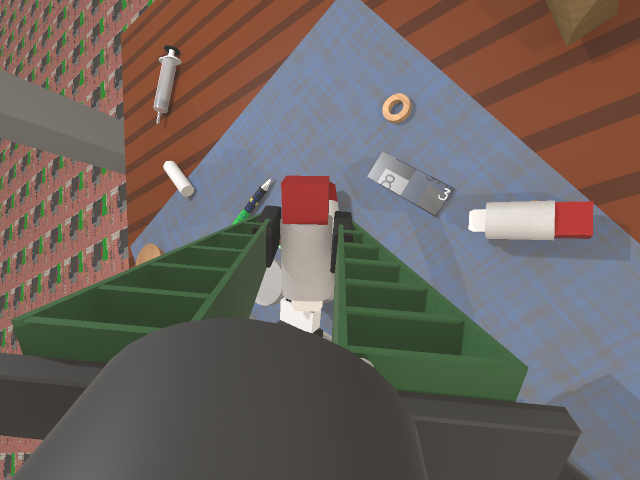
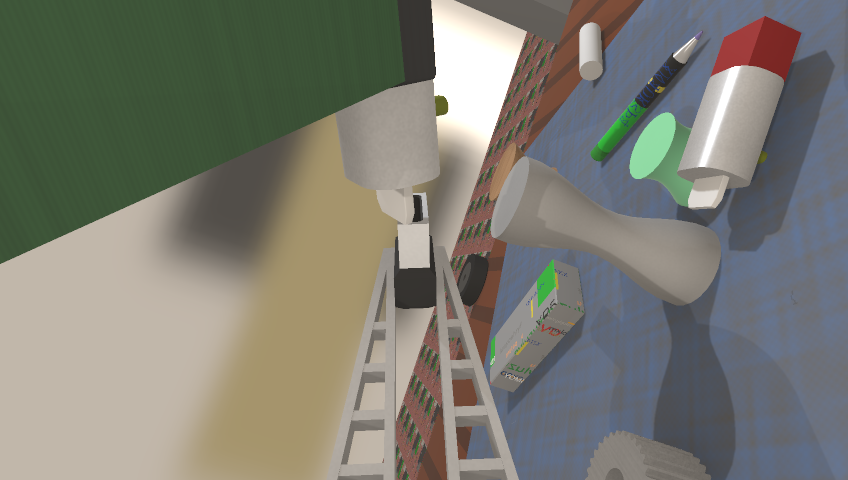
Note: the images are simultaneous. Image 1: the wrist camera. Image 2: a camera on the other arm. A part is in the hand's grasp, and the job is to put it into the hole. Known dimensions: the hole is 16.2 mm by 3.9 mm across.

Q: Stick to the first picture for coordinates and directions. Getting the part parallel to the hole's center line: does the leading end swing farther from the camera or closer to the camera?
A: closer
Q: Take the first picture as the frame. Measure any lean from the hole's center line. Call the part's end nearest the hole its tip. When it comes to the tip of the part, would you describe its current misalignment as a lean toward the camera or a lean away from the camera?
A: Away
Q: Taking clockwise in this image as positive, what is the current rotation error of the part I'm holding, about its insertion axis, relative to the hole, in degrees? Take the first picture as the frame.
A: -30°
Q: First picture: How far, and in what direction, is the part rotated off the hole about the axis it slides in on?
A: 30 degrees counterclockwise
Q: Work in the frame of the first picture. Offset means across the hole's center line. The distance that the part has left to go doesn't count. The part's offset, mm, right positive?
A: 3 mm
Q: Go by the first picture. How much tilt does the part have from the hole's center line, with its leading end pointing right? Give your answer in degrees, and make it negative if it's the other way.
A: +4
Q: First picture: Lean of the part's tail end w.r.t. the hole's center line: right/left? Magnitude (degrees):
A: left, 4°
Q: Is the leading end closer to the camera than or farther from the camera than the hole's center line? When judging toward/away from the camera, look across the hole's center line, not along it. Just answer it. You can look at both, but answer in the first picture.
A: closer
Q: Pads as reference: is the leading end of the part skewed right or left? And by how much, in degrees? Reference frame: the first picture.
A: right, 3°
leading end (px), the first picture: (307, 310)
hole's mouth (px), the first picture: (300, 303)
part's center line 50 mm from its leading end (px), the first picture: (306, 211)
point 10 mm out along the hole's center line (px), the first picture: (301, 285)
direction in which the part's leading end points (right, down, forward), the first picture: [0.00, 0.93, 0.36]
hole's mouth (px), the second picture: (412, 207)
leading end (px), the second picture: (396, 216)
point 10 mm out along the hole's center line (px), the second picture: (411, 169)
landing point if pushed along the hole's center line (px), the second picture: (396, 218)
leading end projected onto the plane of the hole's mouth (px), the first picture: (307, 311)
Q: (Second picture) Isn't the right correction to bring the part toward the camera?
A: No
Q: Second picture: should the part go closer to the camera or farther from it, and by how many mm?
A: farther from the camera, 7 mm
